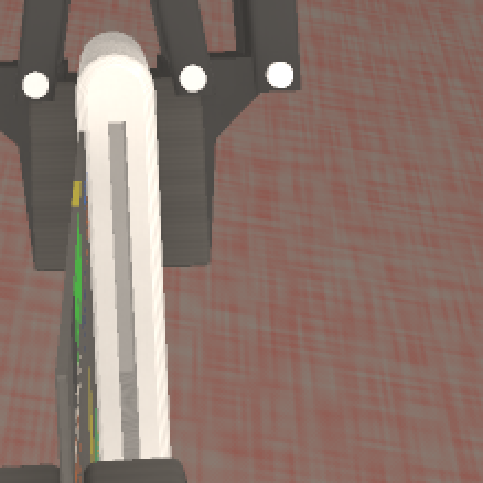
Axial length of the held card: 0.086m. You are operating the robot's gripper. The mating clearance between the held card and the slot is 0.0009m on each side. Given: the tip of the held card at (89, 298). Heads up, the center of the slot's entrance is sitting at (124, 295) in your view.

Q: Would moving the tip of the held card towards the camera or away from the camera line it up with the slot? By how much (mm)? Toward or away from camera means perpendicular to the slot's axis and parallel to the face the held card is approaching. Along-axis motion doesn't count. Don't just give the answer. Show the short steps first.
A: Tip at (89, 298), slot at (124, 295)
Gap along the axis ≈ 0.2 mm
Pushed straight in, it lands at (89, 298)
Its miss has a component of 2.0 px away from the camera
Scale that way ≈ 6.19 px/mm
Offset = 2.0 / 6.19 = 0.3 mm
=> Towards, 0.3 mm
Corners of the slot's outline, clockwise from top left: (108, 122), (125, 121), (140, 467), (123, 468)
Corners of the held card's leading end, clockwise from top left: (79, 139), (85, 139), (99, 456), (94, 456)
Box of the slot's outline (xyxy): [108, 121, 140, 468]
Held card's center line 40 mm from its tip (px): (86, 424)
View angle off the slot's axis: 21 degrees
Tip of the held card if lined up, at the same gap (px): (124, 296)
